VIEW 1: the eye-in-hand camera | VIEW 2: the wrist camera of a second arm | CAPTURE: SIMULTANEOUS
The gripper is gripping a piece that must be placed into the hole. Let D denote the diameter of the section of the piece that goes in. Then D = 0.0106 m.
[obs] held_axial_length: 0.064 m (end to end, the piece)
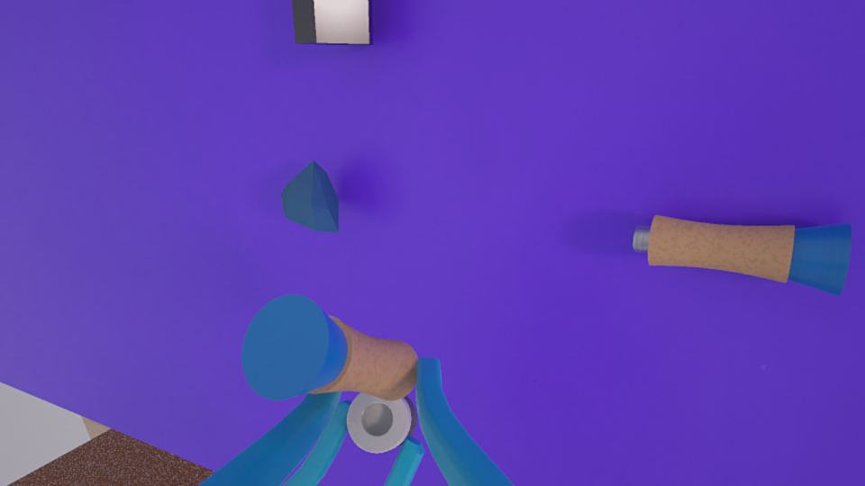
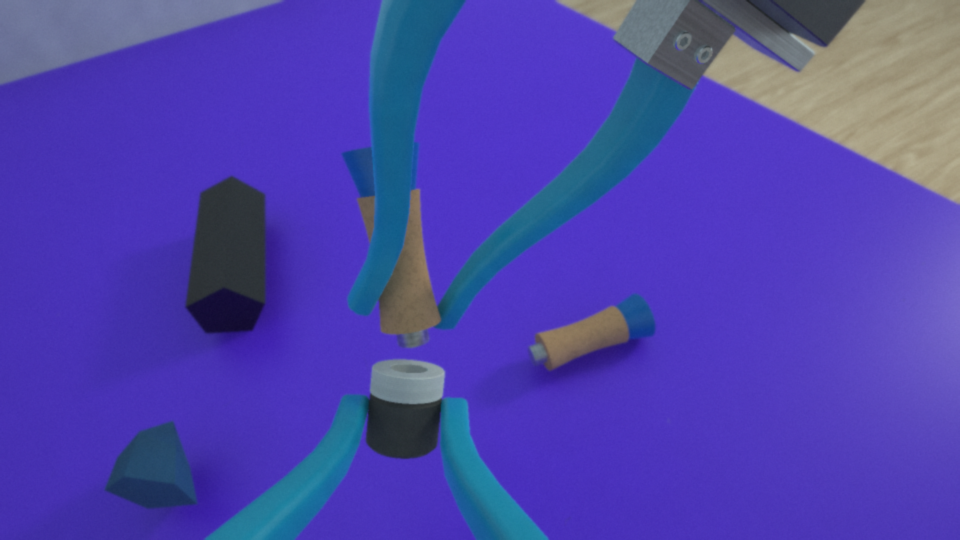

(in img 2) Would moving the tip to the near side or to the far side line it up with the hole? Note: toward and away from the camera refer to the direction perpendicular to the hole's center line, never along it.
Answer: Near side
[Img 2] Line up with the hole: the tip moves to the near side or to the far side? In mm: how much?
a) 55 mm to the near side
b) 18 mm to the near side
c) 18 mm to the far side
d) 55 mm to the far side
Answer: b
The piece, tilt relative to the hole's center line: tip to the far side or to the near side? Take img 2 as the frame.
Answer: Far side
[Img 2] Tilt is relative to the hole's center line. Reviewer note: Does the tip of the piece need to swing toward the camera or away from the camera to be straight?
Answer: The tip needs to swing 6° toward the camera.
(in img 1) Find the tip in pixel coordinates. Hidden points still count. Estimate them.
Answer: [400, 371]
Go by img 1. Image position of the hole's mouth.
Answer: [377, 419]
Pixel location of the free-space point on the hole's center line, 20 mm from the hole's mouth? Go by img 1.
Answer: [363, 420]
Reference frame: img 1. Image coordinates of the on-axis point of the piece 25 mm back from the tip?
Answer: [365, 363]
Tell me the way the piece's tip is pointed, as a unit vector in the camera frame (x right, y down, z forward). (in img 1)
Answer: [0.37, 0.33, 0.87]
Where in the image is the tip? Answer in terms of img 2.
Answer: [413, 342]
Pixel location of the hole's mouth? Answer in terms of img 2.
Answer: [408, 368]
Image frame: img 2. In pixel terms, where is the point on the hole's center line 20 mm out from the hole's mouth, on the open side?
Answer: [415, 302]
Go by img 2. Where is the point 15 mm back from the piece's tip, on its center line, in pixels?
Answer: [406, 299]
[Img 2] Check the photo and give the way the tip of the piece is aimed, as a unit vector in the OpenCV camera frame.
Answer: [0.14, 0.97, 0.18]
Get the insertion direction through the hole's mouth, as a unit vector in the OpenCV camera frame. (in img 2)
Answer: [-0.10, 0.99, 0.06]
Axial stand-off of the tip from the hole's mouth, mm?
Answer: 4 mm
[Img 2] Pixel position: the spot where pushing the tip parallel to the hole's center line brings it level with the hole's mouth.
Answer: [412, 355]
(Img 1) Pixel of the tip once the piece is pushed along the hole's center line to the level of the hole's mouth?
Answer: [402, 372]
